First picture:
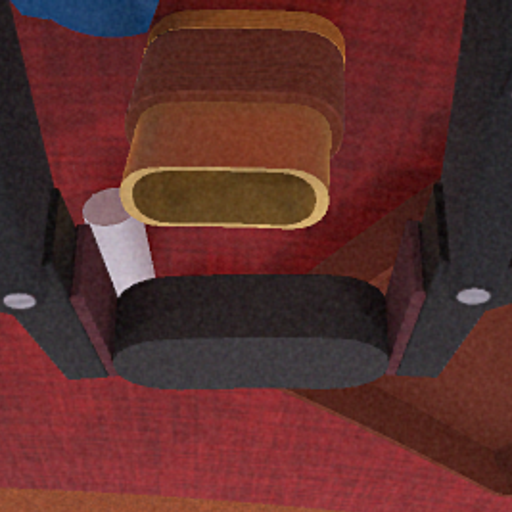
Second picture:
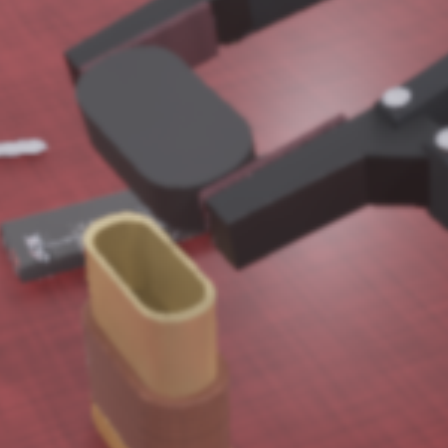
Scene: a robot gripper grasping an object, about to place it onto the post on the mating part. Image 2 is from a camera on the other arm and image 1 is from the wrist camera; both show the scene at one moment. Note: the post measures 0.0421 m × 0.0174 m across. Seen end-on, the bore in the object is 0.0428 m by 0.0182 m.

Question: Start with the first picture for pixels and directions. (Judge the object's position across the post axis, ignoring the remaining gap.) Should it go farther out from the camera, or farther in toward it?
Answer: Farther out from the camera, 4.3 mm.

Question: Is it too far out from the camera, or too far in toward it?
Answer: Too far in toward the camera, 4.3 mm.

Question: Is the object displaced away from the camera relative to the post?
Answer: No

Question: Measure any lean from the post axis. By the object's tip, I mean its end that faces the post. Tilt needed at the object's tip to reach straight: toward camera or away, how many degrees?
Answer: Away, 11°

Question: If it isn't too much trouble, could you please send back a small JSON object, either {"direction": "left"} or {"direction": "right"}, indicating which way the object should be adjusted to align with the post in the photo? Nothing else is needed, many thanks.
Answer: {"direction": "left"}

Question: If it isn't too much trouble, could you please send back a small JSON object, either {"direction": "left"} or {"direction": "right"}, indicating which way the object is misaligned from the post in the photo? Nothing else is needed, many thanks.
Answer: {"direction": "right"}

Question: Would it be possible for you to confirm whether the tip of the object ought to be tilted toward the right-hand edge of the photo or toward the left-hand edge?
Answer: It ought to be tilted toward the right-hand edge.
